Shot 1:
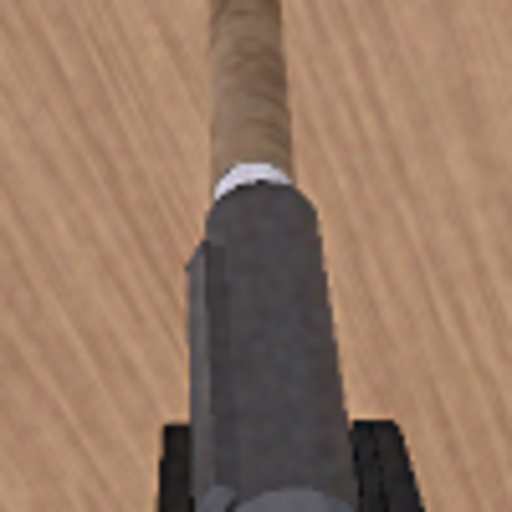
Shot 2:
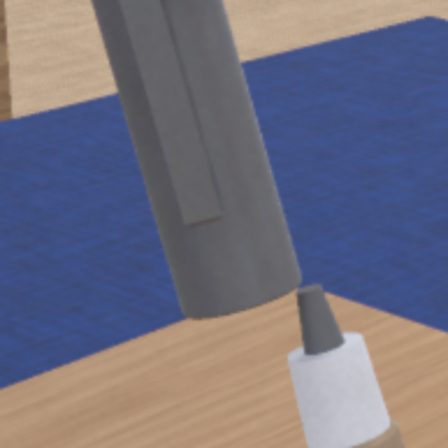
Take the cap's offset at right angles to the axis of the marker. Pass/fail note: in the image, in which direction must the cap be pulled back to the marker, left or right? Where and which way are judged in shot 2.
Right
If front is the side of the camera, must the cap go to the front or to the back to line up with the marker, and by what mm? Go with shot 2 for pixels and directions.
To the back, 1.9 mm.
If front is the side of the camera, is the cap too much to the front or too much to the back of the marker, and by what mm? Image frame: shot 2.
Too much to the front, 1.9 mm.
